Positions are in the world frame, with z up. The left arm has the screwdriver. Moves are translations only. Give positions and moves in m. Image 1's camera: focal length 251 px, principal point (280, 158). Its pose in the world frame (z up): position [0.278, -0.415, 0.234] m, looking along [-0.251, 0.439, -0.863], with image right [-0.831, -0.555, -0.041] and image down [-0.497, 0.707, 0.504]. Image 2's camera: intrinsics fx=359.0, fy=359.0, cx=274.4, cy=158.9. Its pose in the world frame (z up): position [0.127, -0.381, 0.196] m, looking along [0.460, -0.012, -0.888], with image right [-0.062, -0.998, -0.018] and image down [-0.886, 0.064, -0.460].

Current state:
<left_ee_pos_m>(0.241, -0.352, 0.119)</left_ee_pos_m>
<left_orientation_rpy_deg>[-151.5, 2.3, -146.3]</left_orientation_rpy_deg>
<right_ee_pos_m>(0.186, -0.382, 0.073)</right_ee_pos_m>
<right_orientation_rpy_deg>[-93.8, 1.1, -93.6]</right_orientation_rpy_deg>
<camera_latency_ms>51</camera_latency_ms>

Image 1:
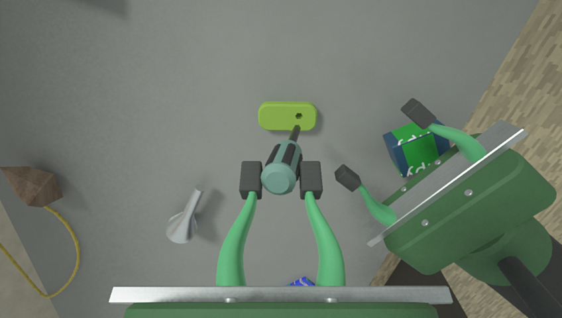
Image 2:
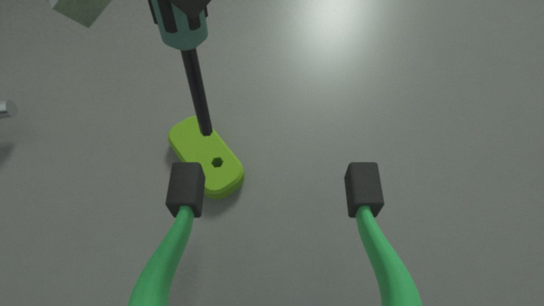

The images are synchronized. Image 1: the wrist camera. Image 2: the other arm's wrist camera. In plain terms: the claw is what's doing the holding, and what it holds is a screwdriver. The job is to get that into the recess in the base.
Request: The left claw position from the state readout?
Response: (0.241, -0.352, 0.119)
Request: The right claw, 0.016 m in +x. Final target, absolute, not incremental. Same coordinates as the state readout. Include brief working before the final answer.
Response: Now at (0.186, -0.382, 0.073)
Move by (0.016, 0.000, 0.000)
x: 0.186 + 0.016 = 0.202
y: -0.382 + 0.000 = -0.382
z: 0.073 + 0.000 = 0.073
=> (0.202, -0.382, 0.073)
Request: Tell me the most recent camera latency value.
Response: 51 ms
